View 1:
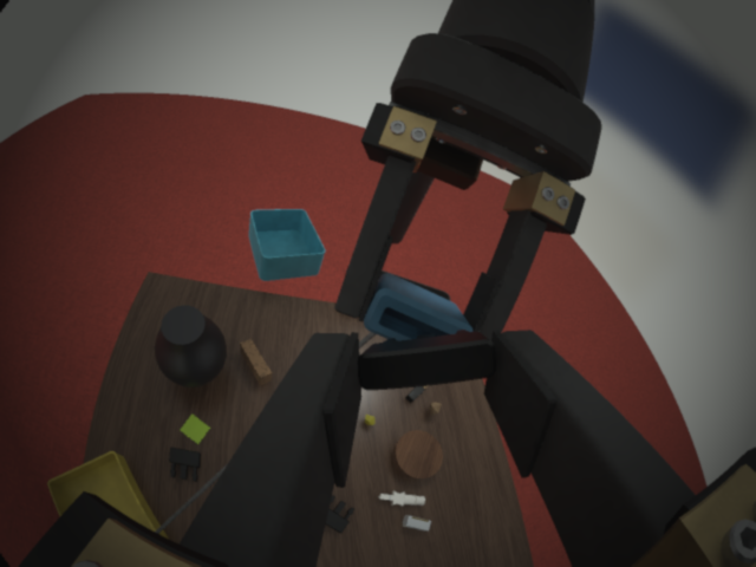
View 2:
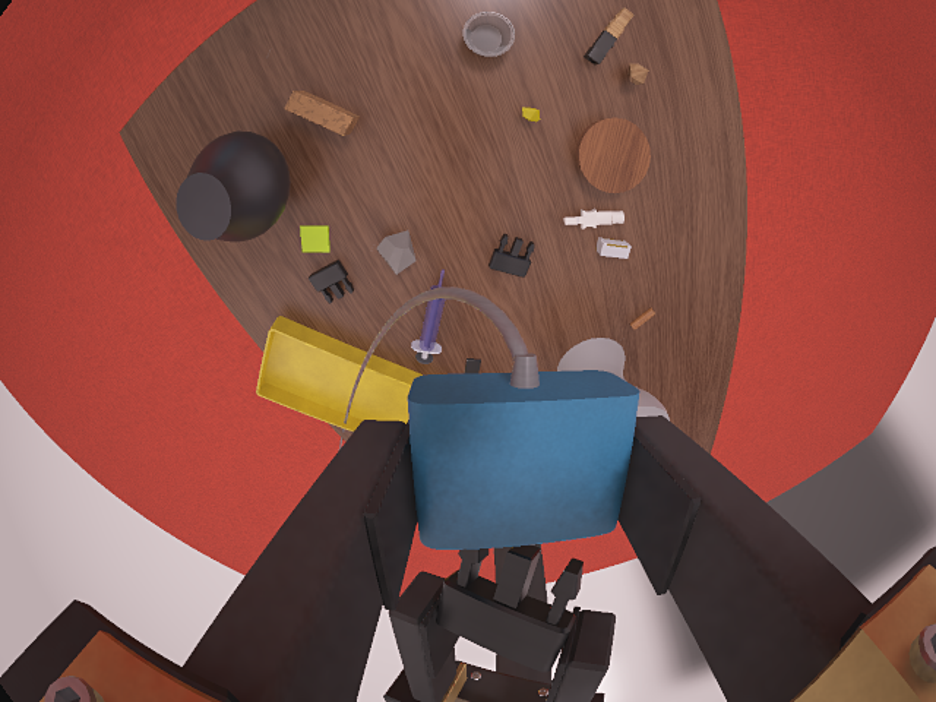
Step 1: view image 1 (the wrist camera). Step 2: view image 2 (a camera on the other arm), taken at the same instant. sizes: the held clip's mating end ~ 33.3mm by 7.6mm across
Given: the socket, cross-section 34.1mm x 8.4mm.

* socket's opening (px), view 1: (420, 331)
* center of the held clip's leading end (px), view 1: (427, 344)
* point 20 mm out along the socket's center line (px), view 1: (424, 353)
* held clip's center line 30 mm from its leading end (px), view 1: (426, 363)
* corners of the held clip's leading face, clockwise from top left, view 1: (387, 338), (465, 329), (467, 348), (389, 357)
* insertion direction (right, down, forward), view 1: [0.04, -0.22, 0.98]
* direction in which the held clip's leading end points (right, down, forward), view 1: [0.16, 0.03, 0.99]
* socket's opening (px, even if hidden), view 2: (517, 523)
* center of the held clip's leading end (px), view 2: (525, 549)
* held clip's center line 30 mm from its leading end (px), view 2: (498, 630)
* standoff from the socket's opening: 9.2 mm
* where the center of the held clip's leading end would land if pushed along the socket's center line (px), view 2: (527, 521)
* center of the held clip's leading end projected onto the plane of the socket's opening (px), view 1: (424, 334)
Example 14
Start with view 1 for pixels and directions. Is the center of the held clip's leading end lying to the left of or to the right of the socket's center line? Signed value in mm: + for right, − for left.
1.7
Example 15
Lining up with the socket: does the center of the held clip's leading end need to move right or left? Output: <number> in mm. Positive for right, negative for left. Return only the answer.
-1.7
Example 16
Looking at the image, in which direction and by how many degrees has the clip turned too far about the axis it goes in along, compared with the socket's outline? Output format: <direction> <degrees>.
counterclockwise 33
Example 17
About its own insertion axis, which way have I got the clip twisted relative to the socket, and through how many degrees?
Counterclockwise, through 33 degrees.
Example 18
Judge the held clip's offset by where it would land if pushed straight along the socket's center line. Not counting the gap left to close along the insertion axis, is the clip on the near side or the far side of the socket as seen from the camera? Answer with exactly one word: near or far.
far
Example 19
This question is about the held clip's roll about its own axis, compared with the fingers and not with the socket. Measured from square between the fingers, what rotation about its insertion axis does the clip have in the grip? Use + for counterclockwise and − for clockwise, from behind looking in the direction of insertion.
7°
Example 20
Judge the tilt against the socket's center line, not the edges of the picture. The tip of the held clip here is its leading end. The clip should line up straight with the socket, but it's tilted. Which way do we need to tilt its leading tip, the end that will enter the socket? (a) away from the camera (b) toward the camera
b
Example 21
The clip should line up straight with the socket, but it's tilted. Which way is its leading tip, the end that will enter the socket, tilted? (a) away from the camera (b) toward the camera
a
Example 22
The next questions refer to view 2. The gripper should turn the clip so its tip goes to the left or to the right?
So the tip goes to the left.
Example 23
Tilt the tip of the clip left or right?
Left
